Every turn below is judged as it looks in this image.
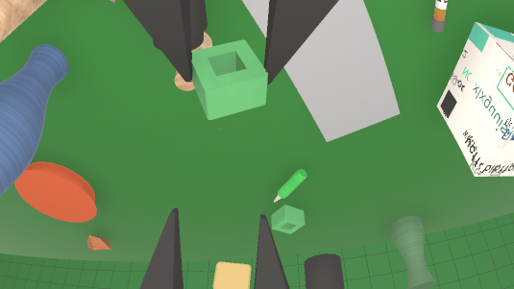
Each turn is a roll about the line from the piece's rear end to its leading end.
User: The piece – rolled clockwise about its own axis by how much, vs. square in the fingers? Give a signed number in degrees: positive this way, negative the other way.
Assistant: -21
